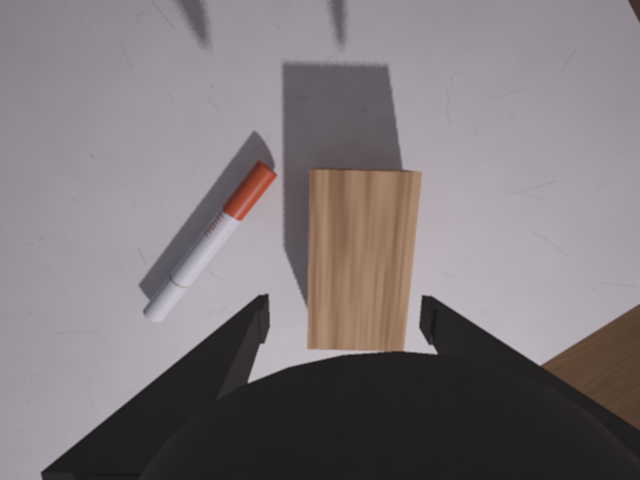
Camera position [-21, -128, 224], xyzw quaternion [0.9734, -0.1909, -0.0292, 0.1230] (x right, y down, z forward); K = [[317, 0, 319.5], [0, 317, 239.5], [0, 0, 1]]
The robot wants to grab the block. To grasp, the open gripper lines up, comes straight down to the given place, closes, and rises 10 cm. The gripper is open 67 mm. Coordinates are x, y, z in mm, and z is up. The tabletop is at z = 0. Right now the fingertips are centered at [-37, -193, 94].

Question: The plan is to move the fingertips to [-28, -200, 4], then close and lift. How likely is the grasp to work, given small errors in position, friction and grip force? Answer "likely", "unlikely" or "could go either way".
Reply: could go either way

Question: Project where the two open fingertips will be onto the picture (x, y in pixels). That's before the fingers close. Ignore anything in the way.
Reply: [305, 256] and [397, 256]

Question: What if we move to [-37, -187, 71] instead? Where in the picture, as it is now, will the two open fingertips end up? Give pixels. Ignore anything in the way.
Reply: [272, 279] and [402, 280]

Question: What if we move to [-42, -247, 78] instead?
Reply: [308, 383] and [433, 385]
